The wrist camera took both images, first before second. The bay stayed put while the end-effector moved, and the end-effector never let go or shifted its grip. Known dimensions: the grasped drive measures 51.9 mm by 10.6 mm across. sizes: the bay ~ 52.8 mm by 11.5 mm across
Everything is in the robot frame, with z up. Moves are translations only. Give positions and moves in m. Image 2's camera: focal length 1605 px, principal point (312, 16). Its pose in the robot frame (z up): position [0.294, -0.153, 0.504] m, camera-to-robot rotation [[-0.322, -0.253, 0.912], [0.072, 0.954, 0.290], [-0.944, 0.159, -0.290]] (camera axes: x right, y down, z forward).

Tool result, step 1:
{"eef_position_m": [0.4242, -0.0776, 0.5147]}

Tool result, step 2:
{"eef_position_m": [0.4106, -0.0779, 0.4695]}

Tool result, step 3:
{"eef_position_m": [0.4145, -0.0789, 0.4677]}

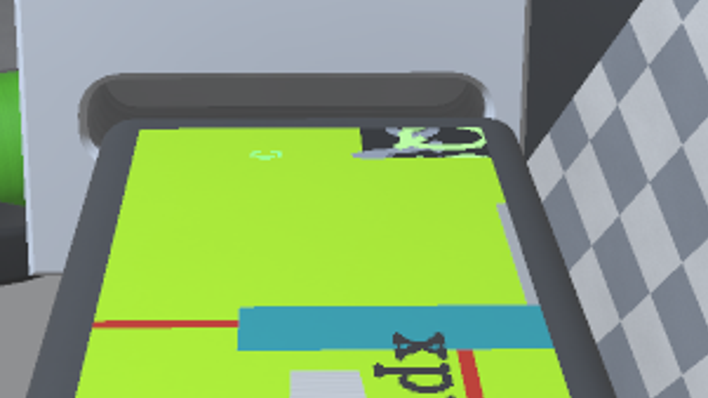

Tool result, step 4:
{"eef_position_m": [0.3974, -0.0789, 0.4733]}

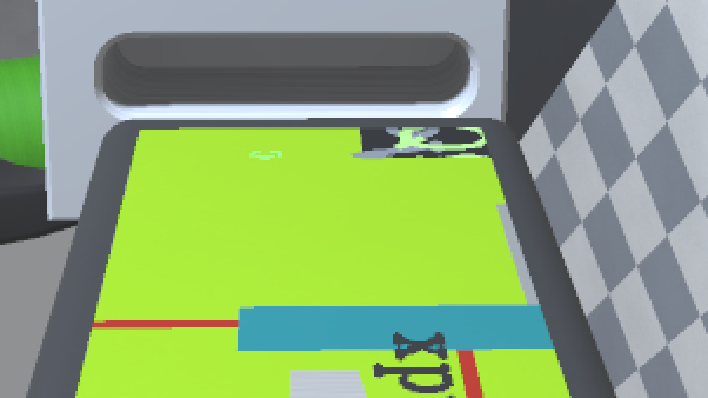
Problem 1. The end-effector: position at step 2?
[0.4106, -0.0779, 0.4695]
